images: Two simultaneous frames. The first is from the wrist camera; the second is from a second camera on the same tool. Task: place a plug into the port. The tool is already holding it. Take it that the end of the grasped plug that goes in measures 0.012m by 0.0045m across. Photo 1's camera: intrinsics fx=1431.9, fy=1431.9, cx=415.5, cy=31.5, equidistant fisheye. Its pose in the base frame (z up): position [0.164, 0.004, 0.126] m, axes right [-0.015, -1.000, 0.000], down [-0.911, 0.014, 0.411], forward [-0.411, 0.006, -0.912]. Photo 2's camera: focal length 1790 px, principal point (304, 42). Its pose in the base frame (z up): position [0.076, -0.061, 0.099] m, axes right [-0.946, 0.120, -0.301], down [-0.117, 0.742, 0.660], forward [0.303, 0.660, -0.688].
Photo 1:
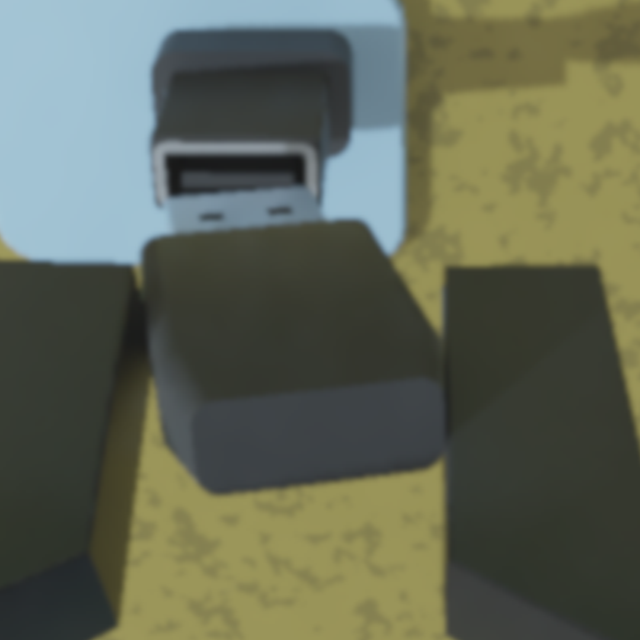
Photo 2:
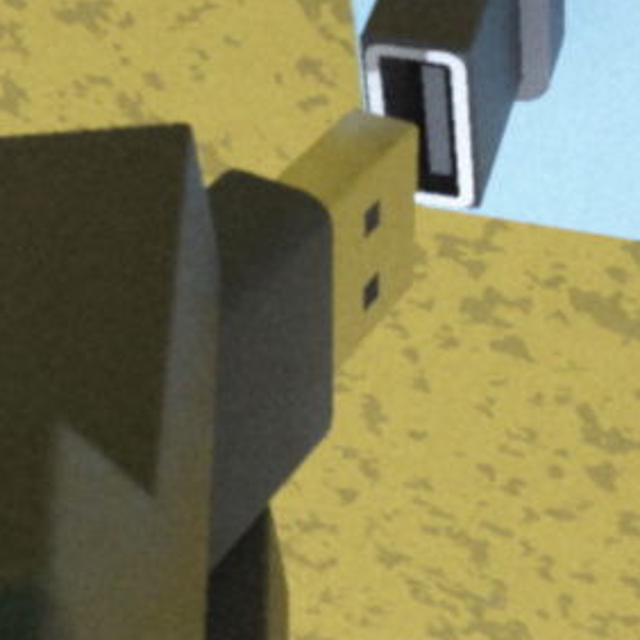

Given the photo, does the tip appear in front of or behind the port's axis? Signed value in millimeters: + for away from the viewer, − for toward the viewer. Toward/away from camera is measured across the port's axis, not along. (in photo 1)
-0.5
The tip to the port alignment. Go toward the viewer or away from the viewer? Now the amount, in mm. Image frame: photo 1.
away, 0.5 mm
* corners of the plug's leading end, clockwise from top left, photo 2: (353, 103), (419, 123), (415, 286), (352, 264)
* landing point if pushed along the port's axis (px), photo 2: (415, 115)
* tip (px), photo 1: (239, 218)
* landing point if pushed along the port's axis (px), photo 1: (248, 173)
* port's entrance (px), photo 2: (420, 128)
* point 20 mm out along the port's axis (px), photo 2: (329, 372)
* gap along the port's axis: 7.2 mm
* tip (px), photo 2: (384, 196)
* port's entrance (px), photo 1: (235, 176)
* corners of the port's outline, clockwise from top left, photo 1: (162, 151), (306, 152), (308, 200), (166, 199)
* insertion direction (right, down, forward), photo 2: [0.30, -0.66, 0.69]
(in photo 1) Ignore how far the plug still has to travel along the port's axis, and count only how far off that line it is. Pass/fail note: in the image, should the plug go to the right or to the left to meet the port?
To the left
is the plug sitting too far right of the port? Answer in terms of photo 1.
yes
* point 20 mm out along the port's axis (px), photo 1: (205, 312)
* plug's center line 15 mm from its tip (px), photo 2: (252, 330)
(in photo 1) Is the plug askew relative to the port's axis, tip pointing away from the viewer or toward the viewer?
away
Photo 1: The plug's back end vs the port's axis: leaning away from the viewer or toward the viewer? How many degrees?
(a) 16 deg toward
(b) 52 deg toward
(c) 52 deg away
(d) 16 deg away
a
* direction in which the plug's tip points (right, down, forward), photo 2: [0.52, -0.43, 0.74]
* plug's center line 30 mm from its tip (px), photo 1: (295, 371)
